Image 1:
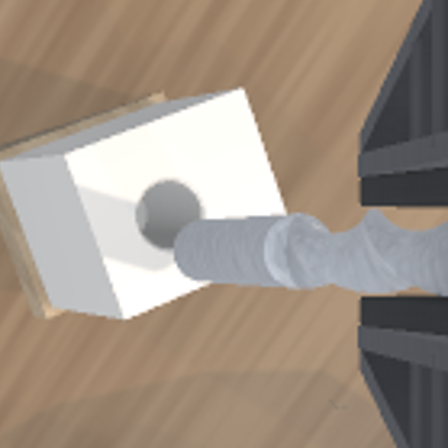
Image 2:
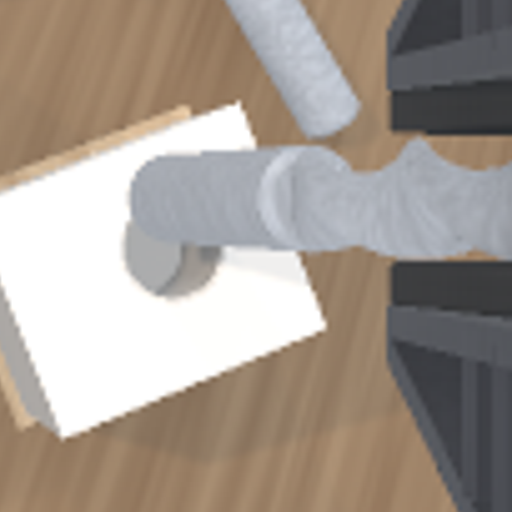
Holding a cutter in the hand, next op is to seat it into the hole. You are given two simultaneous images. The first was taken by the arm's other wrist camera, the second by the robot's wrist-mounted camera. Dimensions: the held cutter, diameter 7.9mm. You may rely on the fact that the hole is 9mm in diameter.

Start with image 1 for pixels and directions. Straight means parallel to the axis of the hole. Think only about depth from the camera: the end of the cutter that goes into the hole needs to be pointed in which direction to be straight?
Toward the camera

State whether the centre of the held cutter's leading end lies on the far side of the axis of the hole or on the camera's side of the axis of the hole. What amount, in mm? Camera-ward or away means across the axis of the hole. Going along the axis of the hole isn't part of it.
2 mm to the far side

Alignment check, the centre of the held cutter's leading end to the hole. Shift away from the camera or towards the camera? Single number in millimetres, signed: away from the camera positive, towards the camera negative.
-2

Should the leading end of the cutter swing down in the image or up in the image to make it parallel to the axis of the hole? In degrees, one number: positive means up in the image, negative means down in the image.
1

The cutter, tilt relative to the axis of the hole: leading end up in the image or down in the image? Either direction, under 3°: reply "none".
none
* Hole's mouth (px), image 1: (171, 214)
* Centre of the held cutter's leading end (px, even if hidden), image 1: (201, 250)
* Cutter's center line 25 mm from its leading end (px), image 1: (264, 250)
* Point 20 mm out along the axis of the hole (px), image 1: (233, 214)
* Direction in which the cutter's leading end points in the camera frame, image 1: [-0.37, 0.00, 0.93]
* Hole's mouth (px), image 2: (173, 249)
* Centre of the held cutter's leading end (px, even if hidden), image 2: (168, 198)
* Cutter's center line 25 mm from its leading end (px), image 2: (259, 198)
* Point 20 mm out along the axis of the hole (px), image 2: (215, 250)
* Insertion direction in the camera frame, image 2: [-0.26, 0.02, 0.97]
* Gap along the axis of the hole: 7 mm
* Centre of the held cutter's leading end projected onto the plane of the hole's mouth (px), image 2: (156, 199)
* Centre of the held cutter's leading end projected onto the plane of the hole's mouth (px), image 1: (182, 249)
